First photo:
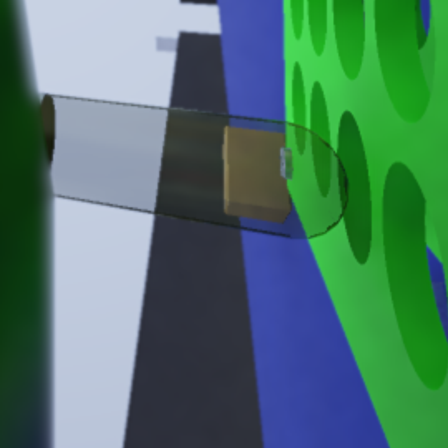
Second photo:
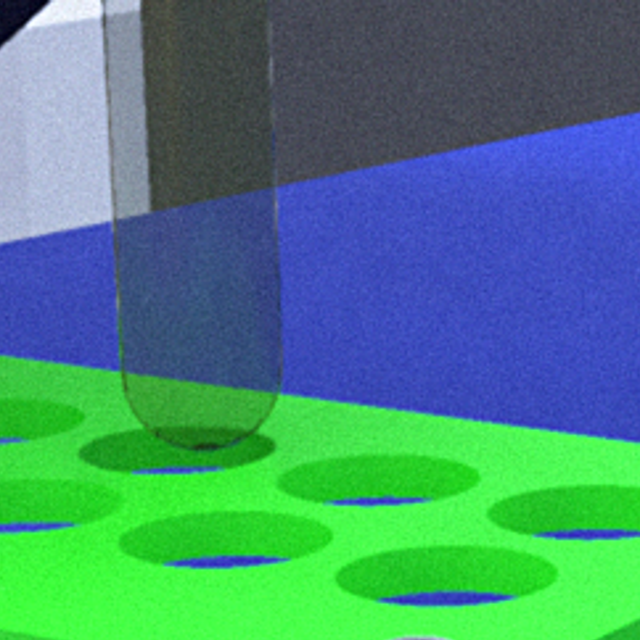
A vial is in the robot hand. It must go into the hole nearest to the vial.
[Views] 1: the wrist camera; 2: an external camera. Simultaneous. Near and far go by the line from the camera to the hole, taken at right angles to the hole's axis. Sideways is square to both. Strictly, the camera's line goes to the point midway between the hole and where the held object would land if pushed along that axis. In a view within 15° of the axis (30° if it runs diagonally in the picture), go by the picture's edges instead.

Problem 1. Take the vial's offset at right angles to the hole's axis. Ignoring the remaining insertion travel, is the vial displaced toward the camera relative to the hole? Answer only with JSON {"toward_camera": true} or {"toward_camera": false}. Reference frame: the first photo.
{"toward_camera": false}

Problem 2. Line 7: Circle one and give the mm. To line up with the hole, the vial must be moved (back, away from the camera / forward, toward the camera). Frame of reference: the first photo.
Forward, toward the camera, 2.0 mm
